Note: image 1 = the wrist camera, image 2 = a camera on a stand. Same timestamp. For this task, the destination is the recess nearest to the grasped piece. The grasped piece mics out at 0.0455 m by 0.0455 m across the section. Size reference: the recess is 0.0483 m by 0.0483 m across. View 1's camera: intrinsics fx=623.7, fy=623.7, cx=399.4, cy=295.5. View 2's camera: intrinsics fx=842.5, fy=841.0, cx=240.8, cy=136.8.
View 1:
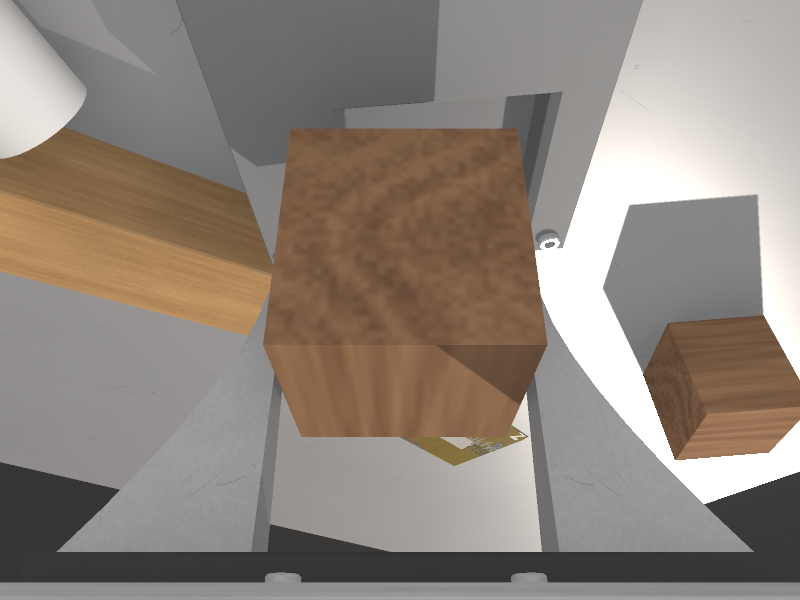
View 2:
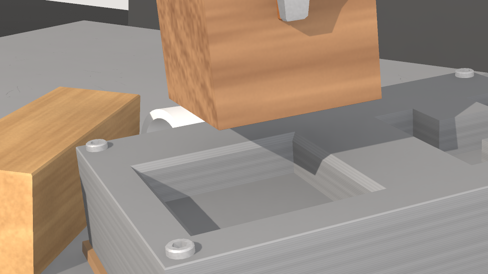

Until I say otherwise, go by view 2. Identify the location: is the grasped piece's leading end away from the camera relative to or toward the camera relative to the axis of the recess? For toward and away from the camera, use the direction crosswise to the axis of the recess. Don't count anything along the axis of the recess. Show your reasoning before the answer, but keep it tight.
View 2: leading end at [269, 98], recess at [250, 176]
View 1: leading end at [403, 201], recess at [444, 178]
Let g be the gap along the axis, d the offset away from view 2's camera, and s the offset to the right in view 2
s ≈ 6.6 mm
In view 2 it looks 21.3 mm out along the axis: 0.93 g + 0.38 d - 0.01 s = 21.3
In view 1 it looks -10.1 mm across the axis (right is positive): -0.87 d + 0.5 s = -10.1
Solving: g = 16.7 mm, d = 15.4 mm
So: Away

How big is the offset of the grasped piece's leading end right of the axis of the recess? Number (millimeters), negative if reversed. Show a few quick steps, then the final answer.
Leading end at [269, 98], recess at [250, 176]
Gap along the axis ≈ 16.7 mm
Pushed straight in, it lands at [272, 154]
Its miss has a component of 23.8 px right
Scale that way ≈ 3.61 px/mm
Offset = 23.8 / 3.61 = 6.6 mm
So: 6.6

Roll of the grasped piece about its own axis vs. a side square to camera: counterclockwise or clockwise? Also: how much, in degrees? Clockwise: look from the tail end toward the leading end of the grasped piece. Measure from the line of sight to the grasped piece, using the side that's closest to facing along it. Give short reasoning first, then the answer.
Across its leading end, its midline runs from [191, 113] to [342, 85]
Square to the camera, that would run from [188, 106] to [350, 90]
So it's rolled about 21° counterclockwise
So: Counterclockwise, 21 deg

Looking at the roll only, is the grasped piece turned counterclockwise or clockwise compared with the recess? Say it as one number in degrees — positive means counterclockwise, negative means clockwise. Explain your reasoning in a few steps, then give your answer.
Across its leading end, its midline runs from [191, 113] to [342, 85]
Matched to the recess, that would run from [192, 113] to [341, 84]
So it's rolled about 2° clockwise
So: -2

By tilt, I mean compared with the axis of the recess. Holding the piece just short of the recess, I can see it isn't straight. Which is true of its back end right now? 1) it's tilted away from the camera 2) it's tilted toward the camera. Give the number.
1

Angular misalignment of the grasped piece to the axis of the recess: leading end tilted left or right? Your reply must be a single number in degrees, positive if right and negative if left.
2

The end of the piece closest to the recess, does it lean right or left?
It leans right.
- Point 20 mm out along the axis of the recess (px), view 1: [453, 240]
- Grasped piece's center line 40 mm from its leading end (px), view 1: [404, 359]
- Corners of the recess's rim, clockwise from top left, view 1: [342, 115], [552, 98], [523, 228], [360, 241]
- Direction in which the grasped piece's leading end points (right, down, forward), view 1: [0.00, -0.86, 0.52]
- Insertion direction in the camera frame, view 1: [-0.07, -0.85, 0.52]
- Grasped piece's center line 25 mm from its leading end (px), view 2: [260, 9]
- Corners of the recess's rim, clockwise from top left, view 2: [138, 166], [292, 134], [375, 187], [196, 231]
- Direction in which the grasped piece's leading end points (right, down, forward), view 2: [0.10, 0.96, 0.27]
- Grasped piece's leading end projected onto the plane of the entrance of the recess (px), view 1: [398, 149]

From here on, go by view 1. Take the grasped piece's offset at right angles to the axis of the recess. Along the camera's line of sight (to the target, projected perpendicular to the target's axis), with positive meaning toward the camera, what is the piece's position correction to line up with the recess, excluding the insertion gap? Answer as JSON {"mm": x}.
{"mm": -13.0}

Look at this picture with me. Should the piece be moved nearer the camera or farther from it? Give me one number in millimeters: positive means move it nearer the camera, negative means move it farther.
-13.0 mm
